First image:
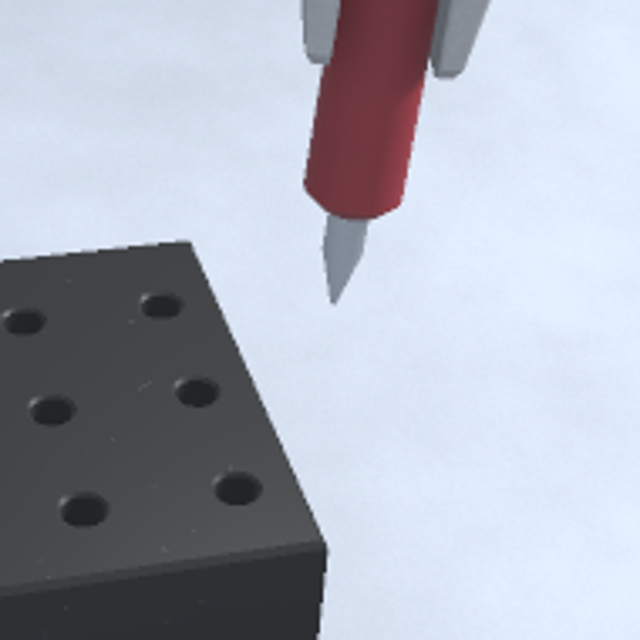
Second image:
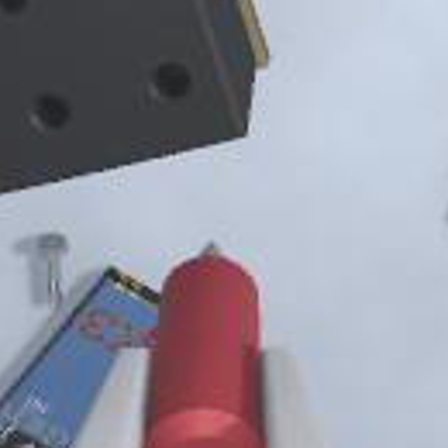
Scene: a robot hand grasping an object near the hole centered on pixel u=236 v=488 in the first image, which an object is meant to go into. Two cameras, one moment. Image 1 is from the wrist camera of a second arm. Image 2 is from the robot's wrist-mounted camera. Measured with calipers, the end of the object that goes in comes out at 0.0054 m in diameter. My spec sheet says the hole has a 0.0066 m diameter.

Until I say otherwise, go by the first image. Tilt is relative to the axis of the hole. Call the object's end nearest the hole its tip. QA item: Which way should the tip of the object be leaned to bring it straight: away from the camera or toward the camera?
The tip should be leaned 5° away from the camera.

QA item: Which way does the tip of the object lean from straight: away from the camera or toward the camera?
The tip leans 5° toward the camera.

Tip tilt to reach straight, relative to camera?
5° away from the camera.

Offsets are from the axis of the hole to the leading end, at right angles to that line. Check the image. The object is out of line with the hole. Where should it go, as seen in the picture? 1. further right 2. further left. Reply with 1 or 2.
2

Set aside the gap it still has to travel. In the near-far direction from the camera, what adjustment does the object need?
Move it farther from the camera.

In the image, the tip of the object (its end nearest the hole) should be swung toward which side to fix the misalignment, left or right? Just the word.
right

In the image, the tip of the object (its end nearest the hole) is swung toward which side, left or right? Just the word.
left

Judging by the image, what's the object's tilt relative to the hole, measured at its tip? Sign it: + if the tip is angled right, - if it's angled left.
-4°
